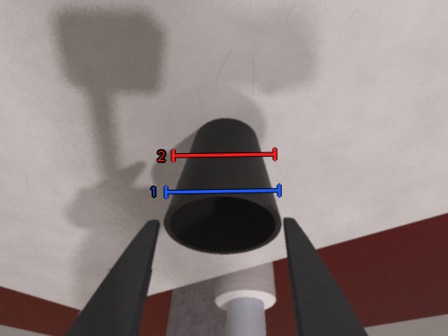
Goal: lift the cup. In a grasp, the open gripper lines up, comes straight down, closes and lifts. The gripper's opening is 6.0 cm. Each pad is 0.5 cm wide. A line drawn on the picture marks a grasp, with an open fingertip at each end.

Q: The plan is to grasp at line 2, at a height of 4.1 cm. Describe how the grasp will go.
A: It slips out as the fingers close.
